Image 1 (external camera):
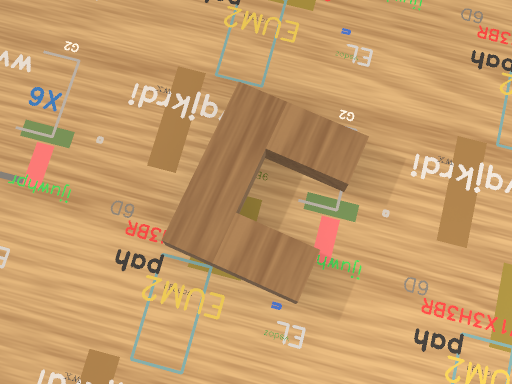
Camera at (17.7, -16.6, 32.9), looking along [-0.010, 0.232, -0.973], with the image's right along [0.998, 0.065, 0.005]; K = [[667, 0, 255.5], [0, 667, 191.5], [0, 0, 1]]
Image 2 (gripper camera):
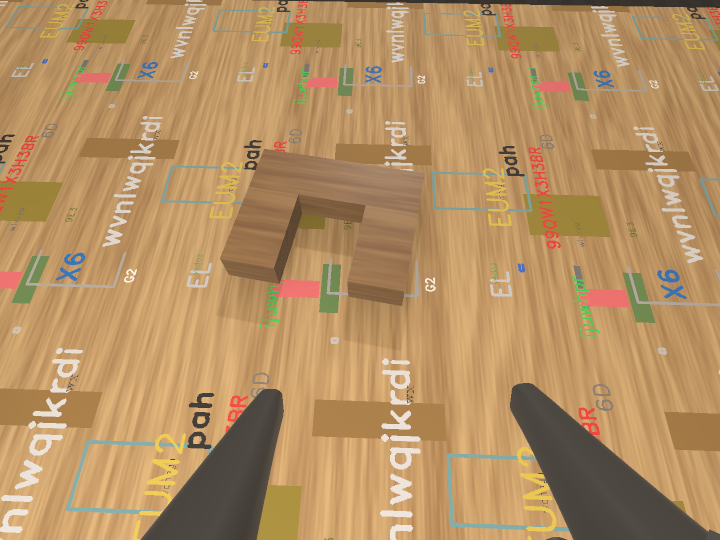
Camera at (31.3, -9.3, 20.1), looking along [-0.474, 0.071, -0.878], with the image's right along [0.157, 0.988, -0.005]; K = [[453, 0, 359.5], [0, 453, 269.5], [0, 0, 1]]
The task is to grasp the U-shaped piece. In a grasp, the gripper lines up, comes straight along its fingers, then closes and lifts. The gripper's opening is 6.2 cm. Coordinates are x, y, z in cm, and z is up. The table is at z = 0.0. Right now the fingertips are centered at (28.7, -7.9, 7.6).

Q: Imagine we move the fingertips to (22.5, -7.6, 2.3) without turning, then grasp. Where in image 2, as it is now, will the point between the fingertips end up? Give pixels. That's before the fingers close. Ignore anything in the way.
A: (369, 284)

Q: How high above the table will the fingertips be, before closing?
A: 2.3 cm

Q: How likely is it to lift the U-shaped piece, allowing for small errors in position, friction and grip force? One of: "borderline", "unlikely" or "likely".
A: unlikely
